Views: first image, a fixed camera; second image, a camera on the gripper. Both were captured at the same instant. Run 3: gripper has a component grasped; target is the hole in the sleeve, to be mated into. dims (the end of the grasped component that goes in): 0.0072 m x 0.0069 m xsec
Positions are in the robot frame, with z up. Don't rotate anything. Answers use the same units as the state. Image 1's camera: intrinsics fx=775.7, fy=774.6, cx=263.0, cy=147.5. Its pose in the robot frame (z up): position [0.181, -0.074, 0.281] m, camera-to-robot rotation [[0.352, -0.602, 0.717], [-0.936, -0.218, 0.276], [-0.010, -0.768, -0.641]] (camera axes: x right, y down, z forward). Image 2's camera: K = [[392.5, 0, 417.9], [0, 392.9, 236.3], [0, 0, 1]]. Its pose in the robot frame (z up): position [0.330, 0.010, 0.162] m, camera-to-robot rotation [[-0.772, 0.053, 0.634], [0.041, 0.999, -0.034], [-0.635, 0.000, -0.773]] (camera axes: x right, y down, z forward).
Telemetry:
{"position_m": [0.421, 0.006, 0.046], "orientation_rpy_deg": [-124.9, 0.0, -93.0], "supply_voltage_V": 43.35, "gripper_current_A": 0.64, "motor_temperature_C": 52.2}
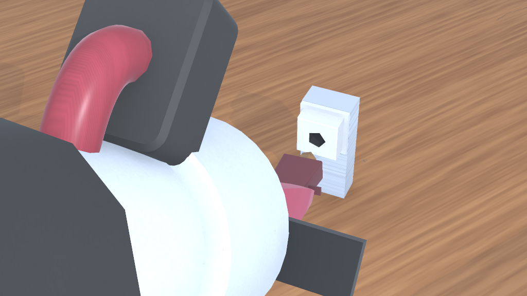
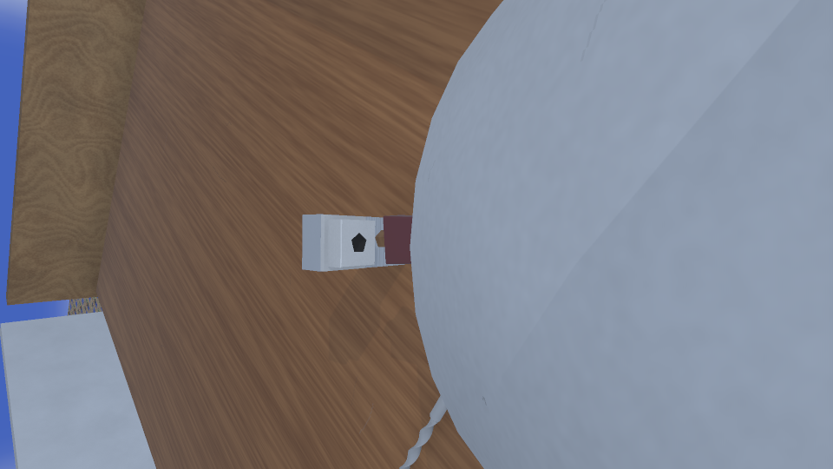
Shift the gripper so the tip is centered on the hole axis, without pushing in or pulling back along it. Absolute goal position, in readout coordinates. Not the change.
[0.421, 0.008, 0.045]

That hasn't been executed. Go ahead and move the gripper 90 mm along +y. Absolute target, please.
[0.421, 0.096, 0.046]
